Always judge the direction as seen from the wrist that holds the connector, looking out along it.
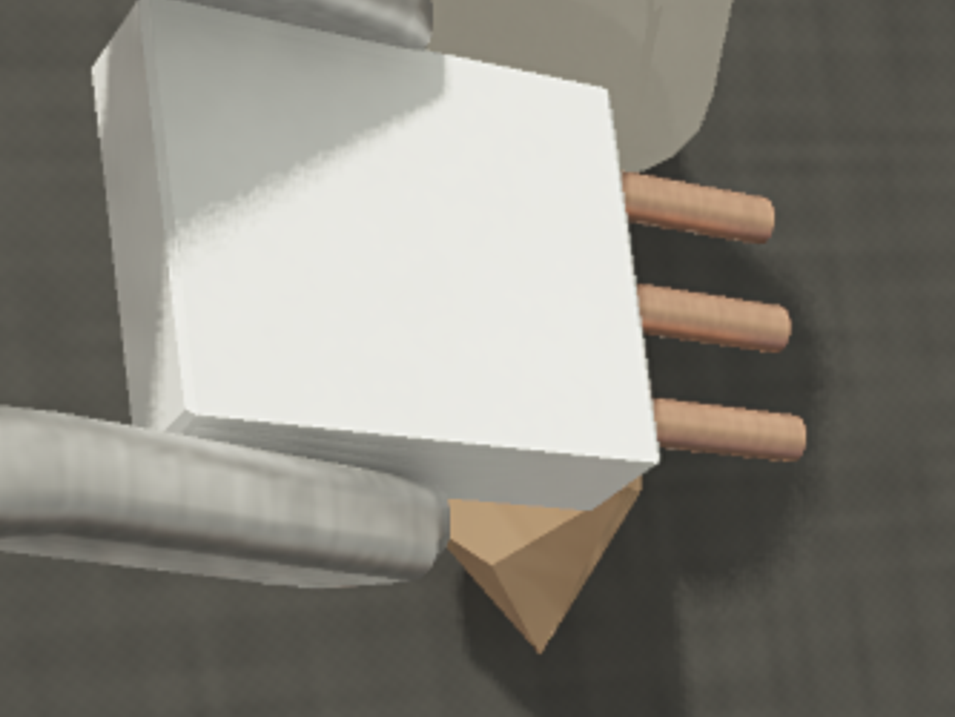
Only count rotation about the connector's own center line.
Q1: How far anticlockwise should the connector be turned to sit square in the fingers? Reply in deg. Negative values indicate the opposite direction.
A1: -12
